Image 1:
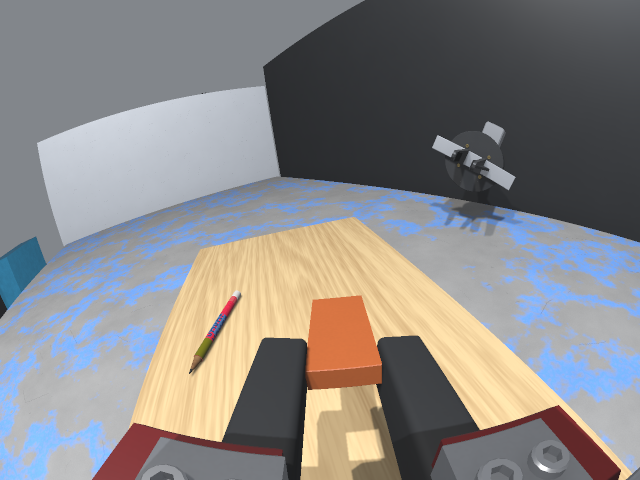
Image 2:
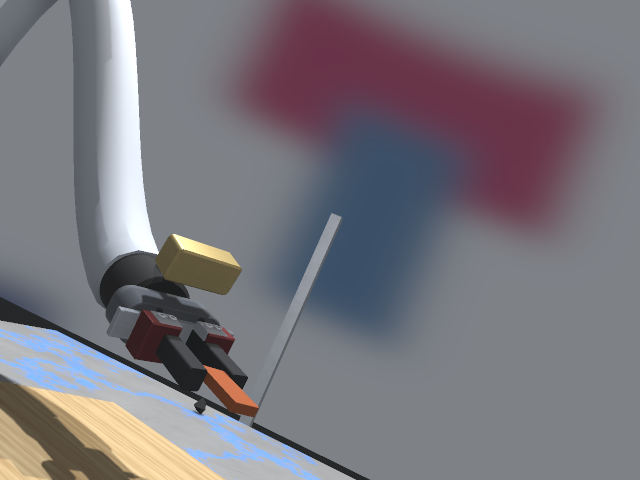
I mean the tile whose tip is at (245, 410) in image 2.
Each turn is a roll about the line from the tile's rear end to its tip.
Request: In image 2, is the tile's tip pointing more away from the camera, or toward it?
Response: Toward
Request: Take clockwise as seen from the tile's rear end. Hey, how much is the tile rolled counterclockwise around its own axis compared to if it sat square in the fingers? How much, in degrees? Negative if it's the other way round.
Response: 6
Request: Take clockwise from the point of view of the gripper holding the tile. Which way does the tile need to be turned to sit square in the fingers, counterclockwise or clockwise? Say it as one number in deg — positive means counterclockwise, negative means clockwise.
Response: -6
